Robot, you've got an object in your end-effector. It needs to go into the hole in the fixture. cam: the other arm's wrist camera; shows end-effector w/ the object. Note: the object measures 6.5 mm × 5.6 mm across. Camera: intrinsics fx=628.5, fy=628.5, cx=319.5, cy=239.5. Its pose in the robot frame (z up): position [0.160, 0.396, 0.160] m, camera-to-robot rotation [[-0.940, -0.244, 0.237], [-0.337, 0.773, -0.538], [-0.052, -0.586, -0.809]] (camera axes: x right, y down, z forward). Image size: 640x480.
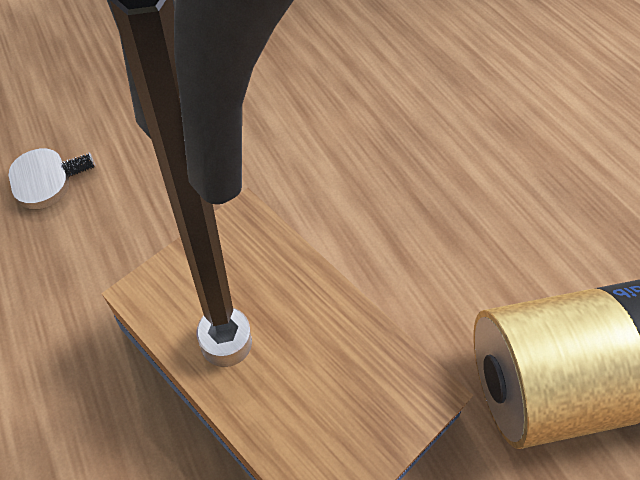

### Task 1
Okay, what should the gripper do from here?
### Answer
It's lined up and straight, so slide it straight in.
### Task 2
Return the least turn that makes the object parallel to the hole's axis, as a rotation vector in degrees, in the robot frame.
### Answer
[0, 0, 0]
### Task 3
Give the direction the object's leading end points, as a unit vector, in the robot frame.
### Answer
[0.11, -0.05, -0.99]
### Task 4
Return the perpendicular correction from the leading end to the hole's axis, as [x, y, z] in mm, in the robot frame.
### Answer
[0.1, -0.2, 0.0]
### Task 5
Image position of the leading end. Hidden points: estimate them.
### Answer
(219, 314)
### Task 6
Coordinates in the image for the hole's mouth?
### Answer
(223, 329)
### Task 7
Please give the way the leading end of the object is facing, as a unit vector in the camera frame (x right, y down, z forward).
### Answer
[-0.03, 0.52, 0.85]
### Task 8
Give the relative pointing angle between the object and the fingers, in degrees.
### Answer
5
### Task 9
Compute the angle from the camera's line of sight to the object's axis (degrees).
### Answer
25
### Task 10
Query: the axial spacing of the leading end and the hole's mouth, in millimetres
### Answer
9
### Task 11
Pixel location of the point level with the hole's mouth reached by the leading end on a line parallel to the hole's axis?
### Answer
(223, 330)
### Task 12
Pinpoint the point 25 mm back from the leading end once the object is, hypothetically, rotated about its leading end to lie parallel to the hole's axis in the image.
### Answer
(205, 258)
